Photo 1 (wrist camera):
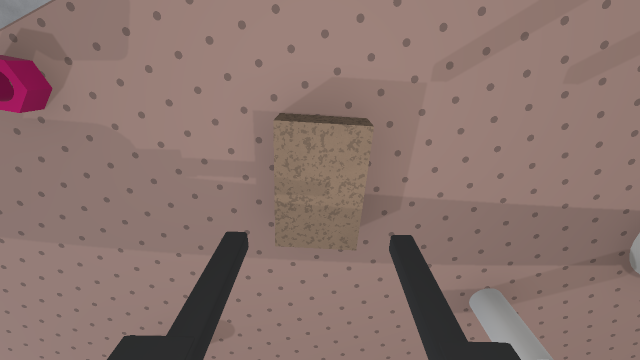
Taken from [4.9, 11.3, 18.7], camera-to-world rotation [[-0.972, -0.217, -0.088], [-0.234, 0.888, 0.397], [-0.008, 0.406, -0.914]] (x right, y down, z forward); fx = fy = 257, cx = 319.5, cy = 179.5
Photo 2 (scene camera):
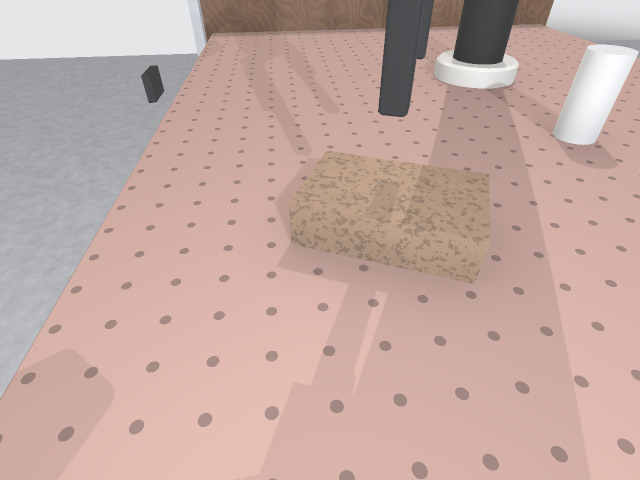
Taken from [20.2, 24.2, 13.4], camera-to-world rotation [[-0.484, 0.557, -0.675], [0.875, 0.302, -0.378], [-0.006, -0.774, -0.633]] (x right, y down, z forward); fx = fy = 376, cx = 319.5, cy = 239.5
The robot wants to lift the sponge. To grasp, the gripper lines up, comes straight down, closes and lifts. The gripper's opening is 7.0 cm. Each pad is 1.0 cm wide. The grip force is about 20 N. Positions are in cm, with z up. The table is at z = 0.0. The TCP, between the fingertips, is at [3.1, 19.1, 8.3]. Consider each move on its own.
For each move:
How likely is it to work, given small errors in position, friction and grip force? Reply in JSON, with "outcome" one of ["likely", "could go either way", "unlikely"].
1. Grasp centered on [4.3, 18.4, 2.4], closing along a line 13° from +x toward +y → {"outcome": "unlikely"}
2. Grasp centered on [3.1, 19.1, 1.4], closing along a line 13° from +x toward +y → {"outcome": "likely"}
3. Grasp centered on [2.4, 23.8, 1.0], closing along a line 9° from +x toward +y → {"outcome": "likely"}
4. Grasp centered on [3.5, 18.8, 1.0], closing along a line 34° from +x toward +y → {"outcome": "unlikely"}
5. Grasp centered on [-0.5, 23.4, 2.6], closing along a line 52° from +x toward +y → {"outcome": "unlikely"}
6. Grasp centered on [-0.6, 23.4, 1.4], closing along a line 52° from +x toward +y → {"outcome": "unlikely"}
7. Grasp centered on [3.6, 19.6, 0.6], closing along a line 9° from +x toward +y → {"outcome": "could go either way"}
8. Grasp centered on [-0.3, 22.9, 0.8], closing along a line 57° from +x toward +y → {"outcome": "unlikely"}
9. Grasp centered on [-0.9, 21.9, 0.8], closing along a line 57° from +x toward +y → {"outcome": "unlikely"}
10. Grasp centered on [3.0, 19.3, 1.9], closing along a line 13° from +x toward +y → {"outcome": "likely"}
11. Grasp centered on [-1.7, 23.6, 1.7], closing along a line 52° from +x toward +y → {"outcome": "unlikely"}
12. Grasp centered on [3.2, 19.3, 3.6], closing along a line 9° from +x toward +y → {"outcome": "unlikely"}
